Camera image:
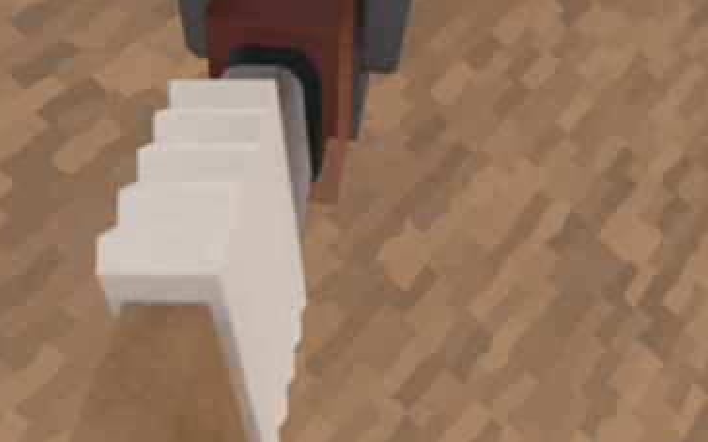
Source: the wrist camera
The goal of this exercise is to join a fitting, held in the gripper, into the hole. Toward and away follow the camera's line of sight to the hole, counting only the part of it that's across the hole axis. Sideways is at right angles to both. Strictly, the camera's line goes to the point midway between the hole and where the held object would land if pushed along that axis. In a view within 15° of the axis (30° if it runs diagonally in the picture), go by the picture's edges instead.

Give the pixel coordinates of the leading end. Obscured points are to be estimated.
(268, 131)

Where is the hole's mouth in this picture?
(275, 121)

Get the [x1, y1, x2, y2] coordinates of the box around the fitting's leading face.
[219, 66, 312, 188]

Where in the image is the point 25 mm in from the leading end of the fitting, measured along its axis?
(244, 216)

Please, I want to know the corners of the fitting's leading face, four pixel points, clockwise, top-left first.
(219, 66), (297, 66), (312, 188), (243, 187)

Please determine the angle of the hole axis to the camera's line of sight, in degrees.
32

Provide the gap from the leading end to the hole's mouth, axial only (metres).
0.0022

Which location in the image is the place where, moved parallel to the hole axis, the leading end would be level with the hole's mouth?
(271, 124)

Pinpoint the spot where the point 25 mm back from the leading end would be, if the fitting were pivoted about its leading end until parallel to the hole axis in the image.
(241, 221)

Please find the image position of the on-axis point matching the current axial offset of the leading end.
(273, 128)

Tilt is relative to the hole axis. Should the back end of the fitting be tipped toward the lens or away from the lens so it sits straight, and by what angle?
Away from the lens, 3°

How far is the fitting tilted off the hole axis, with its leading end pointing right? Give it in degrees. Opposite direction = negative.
-1

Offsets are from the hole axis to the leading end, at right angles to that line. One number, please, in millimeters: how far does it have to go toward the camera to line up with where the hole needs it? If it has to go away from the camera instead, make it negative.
+0.8 mm

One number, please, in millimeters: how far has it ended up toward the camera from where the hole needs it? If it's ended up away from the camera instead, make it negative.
-0.8 mm

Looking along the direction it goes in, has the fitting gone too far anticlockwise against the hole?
Yes

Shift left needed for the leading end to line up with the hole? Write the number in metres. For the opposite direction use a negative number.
-0.0006

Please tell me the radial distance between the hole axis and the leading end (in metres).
0.0010

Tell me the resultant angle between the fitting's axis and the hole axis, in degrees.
3
